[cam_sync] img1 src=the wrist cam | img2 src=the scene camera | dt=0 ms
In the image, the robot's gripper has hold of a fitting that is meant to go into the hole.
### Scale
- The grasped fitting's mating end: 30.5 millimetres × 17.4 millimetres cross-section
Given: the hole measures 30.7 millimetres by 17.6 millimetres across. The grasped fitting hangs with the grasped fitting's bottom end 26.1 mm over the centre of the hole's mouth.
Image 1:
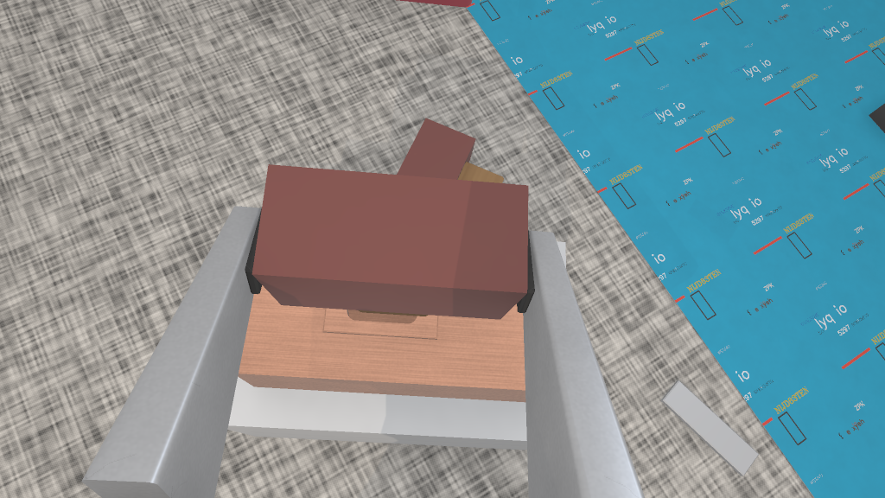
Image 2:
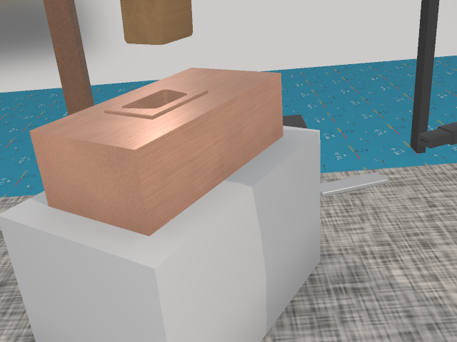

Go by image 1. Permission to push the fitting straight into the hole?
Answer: Not yet. Swing the fitting's top 4° farther from the camera, pivoting on its leading end. Move the fitting 4 mm left and 4 mm farther from the camera. Then guide it straight in.
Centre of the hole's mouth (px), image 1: (383, 297)
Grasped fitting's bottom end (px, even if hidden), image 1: (395, 287)
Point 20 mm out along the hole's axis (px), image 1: (383, 280)
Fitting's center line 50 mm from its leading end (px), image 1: (396, 238)
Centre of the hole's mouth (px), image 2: (157, 99)
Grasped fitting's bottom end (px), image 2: (162, 38)
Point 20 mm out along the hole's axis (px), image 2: (151, 54)
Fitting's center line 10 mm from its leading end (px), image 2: (160, 13)
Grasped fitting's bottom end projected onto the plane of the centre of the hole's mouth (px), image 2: (170, 97)
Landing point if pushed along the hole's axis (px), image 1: (394, 309)
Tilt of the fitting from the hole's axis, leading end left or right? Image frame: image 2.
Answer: Left
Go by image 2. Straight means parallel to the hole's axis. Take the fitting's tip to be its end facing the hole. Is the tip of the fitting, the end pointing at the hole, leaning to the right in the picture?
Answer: No
